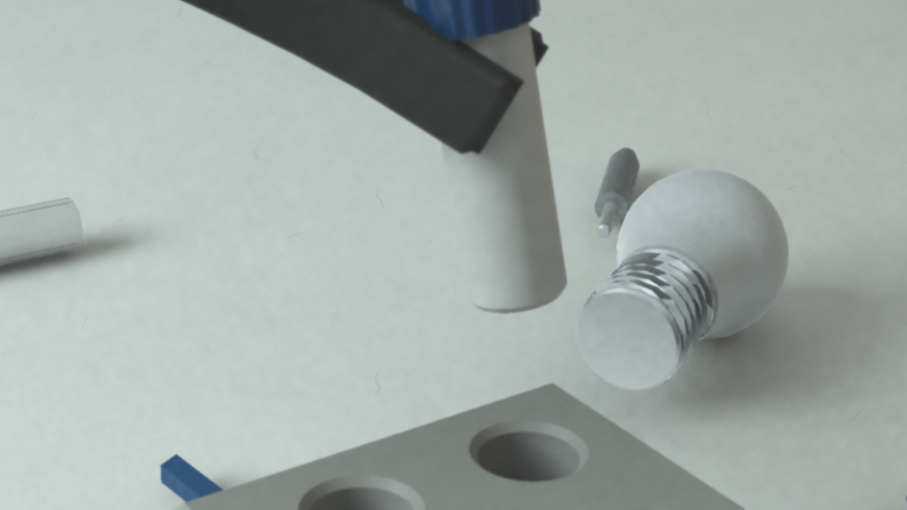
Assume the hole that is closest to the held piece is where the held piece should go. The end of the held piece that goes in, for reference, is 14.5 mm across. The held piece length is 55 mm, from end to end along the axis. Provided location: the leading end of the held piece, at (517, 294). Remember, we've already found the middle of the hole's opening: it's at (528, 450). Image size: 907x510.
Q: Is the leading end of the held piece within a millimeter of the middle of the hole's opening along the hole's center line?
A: no
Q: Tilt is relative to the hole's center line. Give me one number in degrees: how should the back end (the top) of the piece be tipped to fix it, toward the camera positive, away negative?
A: +2°
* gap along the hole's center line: 27 mm
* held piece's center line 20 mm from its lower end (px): (497, 162)
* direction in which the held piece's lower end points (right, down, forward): [0.16, 0.92, 0.35]
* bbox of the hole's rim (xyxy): [477, 424, 580, 477]
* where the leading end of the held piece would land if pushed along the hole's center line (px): (510, 457)
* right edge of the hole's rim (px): (580, 452)
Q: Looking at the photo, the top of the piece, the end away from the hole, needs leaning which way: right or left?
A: right
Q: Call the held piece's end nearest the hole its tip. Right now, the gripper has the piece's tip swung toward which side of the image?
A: Right
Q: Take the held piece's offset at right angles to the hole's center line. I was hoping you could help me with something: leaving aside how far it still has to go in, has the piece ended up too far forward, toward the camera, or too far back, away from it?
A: forward
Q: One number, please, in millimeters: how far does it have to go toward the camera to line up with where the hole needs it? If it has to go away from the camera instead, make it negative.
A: -2 mm
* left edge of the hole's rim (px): (477, 447)
